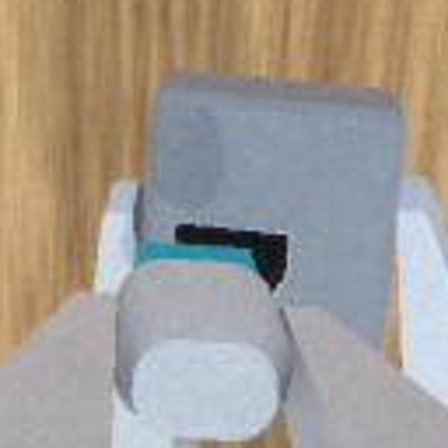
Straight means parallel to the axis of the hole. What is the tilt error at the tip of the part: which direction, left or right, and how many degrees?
Left, 7.6°

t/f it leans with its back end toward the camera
true

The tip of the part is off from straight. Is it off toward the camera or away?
away

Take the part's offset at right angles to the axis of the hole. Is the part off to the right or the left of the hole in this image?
The left

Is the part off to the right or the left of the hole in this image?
The left
